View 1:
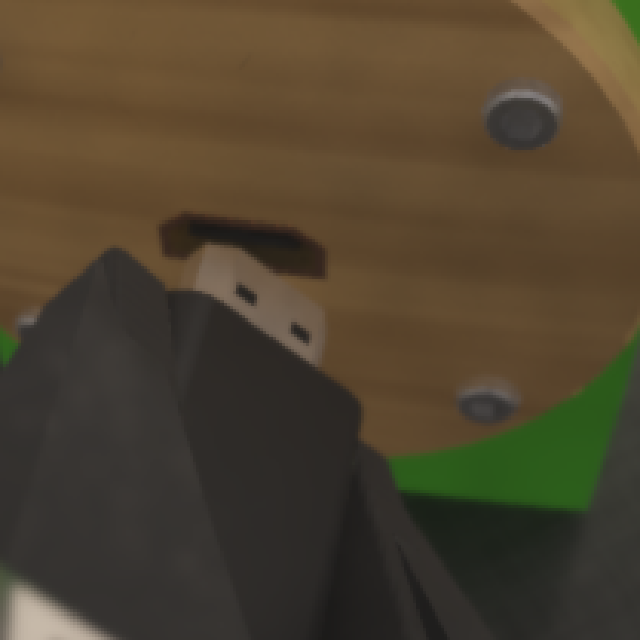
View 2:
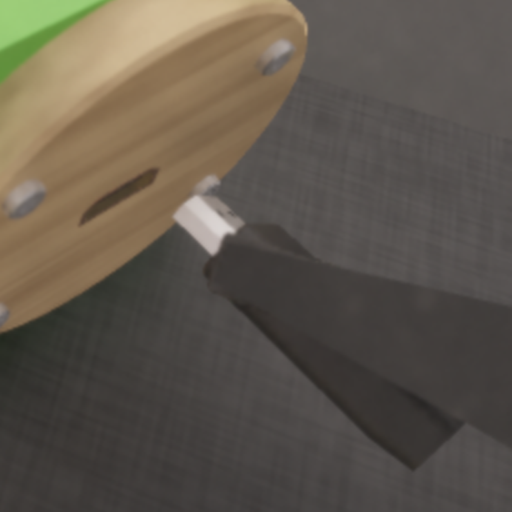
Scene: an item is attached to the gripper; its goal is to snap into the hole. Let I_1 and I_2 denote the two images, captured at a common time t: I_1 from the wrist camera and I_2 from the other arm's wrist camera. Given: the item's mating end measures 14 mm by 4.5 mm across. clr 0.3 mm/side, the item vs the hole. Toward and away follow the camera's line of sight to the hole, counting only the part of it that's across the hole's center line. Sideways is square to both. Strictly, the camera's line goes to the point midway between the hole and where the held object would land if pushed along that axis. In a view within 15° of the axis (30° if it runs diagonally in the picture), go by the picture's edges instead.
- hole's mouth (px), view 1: (241, 244)
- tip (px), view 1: (265, 288)
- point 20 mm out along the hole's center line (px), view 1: (181, 410)
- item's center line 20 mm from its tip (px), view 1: (215, 477)
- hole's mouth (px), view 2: (120, 194)
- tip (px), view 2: (196, 205)
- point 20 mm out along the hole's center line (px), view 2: (203, 289)
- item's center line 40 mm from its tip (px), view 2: (412, 409)
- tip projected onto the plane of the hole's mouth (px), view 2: (153, 159)
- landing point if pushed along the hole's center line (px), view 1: (291, 205)

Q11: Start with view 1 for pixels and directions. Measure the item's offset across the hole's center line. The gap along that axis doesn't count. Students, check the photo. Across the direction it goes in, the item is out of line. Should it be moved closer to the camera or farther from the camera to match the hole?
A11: Farther

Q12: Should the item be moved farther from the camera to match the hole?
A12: Yes

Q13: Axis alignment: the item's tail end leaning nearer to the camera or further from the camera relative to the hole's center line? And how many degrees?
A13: nearer, 3°

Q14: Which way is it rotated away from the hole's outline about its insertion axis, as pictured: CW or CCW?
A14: CW

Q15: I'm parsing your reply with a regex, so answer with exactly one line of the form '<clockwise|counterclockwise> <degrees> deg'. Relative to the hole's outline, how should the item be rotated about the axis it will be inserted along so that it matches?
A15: counterclockwise 44 deg

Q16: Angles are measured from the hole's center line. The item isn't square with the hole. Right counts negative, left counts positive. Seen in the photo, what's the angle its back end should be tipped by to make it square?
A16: 3°

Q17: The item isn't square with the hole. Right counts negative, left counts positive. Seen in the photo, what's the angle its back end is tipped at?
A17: -3°

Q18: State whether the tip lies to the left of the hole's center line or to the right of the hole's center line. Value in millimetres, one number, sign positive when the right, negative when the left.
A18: 3

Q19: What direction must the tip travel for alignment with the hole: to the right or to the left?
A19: left

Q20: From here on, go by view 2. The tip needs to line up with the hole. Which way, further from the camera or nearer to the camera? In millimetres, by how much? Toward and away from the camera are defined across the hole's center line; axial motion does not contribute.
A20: further, 3 mm

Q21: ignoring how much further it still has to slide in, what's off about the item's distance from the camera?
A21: it's too close
